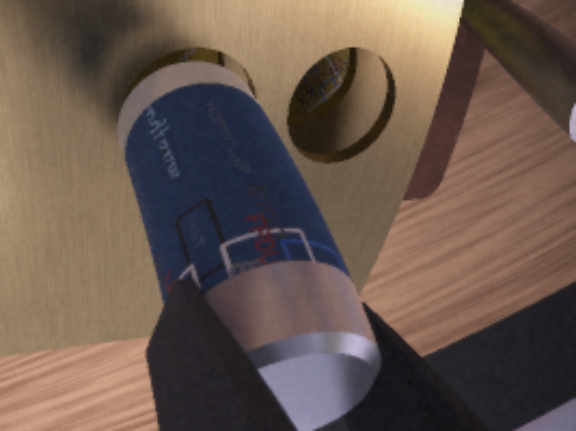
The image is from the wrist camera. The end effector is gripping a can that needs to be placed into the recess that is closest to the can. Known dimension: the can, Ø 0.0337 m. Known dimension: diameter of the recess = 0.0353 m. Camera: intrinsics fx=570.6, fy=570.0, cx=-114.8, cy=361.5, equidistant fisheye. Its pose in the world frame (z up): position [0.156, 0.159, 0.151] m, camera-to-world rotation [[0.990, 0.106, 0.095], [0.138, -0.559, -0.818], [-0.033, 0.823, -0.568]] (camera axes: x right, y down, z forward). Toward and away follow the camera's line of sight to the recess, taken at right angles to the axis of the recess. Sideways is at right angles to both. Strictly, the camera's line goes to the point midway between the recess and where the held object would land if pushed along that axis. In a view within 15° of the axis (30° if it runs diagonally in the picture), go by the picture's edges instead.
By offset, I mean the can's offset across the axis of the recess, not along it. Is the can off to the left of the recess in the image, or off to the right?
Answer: It's off to the left.
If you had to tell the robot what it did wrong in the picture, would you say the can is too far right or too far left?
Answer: I'd say it's too far left.
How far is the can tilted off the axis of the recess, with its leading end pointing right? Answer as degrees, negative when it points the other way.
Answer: 5
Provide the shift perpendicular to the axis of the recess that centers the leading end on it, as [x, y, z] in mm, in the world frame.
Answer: [2.5, 0.3, 0.0]
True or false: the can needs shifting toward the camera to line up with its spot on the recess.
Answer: False
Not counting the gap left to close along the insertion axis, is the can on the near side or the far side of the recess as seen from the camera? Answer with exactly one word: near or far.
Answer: near
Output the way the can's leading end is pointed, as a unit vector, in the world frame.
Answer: [0.05, 0.07, -1.00]
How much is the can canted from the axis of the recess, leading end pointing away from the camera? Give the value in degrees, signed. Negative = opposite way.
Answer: 0
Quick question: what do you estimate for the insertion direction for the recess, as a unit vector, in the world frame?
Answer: [0.00, 0.00, -1.00]
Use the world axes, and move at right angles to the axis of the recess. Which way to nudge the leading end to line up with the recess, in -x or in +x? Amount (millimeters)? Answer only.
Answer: 2.5 mm +x
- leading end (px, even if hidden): (186, 120)
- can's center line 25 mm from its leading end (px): (219, 194)
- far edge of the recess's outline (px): (220, 162)
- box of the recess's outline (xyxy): [120, 47, 256, 174]
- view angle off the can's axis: 39°
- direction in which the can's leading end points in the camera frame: [0.09, -0.86, 0.51]
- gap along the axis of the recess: 3.3 mm
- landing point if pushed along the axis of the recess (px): (181, 112)
